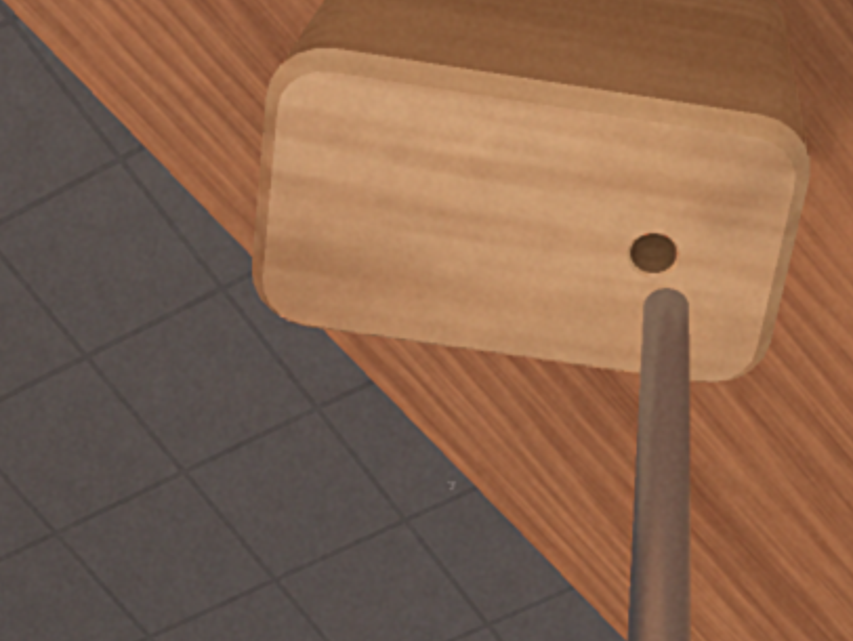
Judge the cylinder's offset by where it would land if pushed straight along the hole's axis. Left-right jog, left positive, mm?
1.5 mm

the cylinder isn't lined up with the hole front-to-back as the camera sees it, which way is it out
forward, toward the camera

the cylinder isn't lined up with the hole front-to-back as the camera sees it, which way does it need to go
back, away from the camera

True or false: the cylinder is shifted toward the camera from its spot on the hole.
True
